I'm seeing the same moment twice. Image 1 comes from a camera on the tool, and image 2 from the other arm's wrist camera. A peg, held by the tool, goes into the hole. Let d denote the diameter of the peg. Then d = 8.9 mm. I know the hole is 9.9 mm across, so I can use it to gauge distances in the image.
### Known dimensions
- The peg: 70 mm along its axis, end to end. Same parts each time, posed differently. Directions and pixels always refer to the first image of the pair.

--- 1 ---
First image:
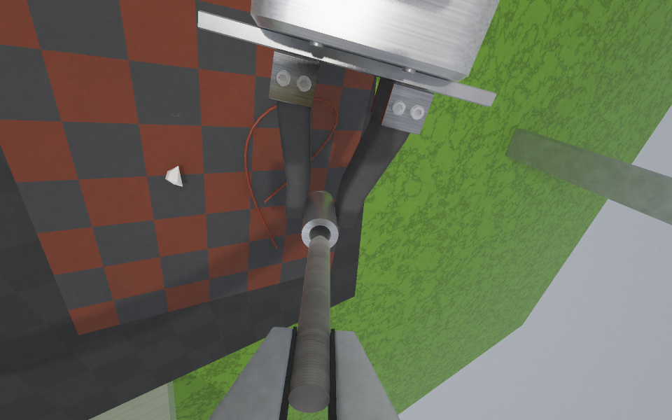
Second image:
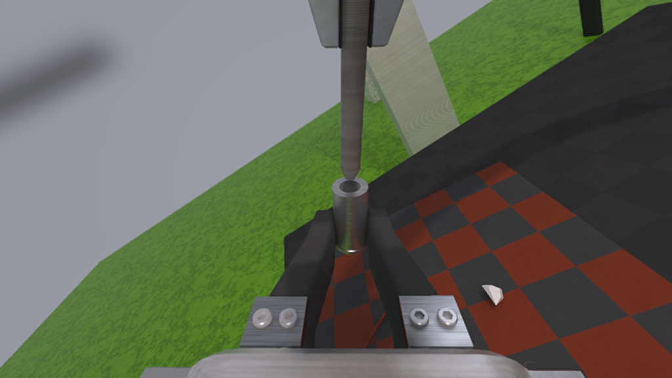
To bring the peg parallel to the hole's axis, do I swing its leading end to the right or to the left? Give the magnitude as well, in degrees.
2° left
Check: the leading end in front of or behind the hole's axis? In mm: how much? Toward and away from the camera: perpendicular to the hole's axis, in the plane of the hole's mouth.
0.4 mm in front
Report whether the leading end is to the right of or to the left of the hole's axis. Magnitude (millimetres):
0.1 mm left
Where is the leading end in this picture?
[320, 239]
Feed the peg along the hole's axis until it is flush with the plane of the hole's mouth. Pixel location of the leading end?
[319, 234]
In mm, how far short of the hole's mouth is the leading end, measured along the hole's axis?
5.0 mm

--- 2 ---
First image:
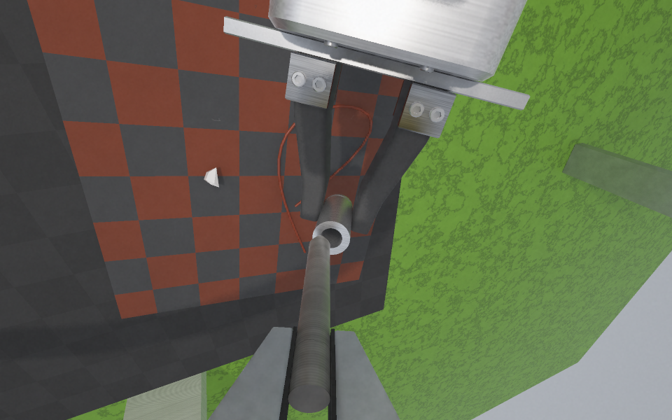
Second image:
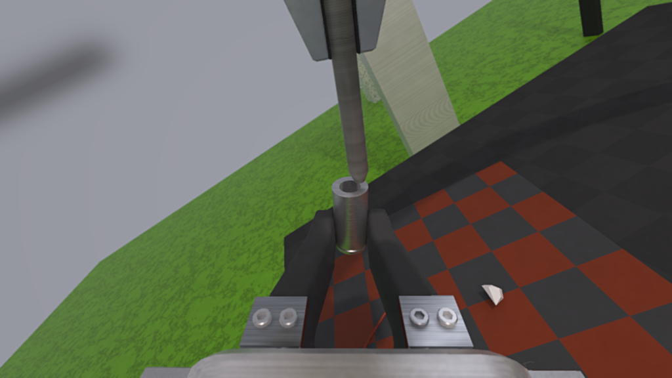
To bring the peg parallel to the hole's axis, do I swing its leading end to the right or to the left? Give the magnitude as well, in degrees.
6° right
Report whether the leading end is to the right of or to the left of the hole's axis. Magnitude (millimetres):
4.6 mm left
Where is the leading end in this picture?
[320, 239]
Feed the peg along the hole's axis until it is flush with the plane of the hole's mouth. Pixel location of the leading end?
[320, 237]
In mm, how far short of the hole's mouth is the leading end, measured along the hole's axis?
2.6 mm

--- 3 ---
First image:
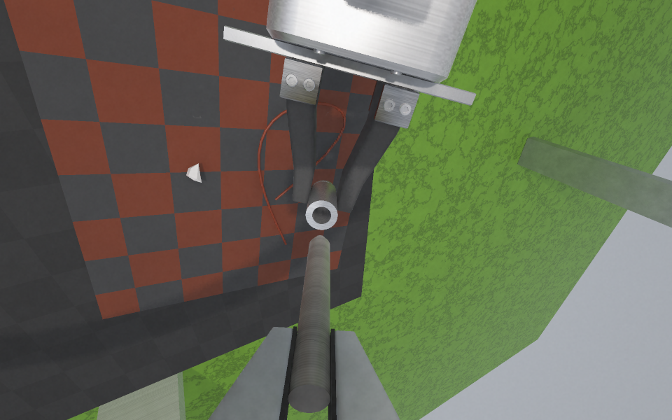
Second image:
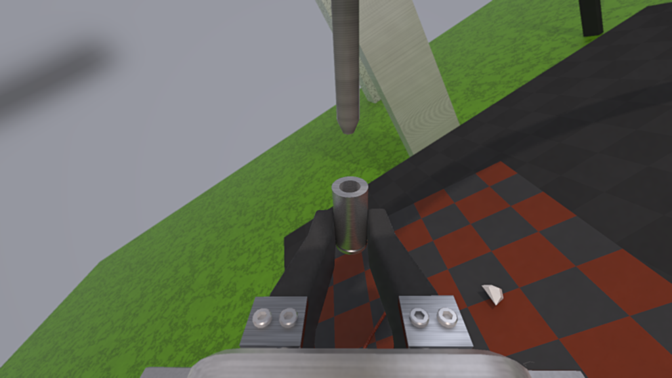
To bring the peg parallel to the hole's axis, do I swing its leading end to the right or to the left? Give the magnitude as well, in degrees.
0°
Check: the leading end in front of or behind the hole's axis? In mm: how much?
0.0 mm
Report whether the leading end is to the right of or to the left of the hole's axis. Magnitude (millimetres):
0.0 mm
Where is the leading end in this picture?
[320, 239]
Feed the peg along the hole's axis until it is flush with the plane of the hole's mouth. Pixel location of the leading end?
[321, 215]
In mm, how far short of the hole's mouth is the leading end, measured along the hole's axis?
26.9 mm

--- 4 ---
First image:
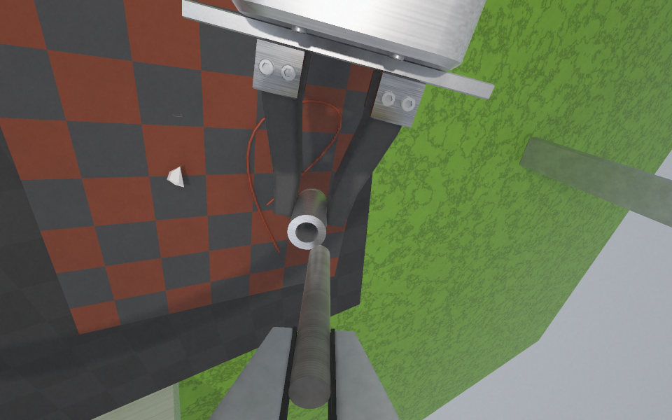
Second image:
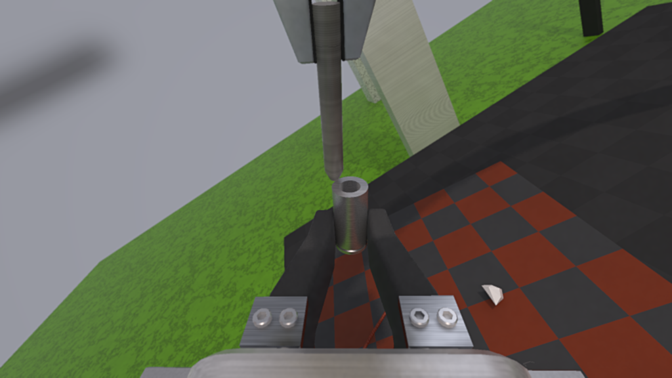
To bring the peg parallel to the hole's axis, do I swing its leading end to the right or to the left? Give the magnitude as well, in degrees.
0°
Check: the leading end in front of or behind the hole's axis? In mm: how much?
7.6 mm behind
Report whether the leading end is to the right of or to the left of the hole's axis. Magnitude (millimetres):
6.6 mm right
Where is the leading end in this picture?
[319, 249]
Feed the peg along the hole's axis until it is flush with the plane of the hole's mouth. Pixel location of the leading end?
[320, 249]
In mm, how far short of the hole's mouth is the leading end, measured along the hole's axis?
0.4 mm
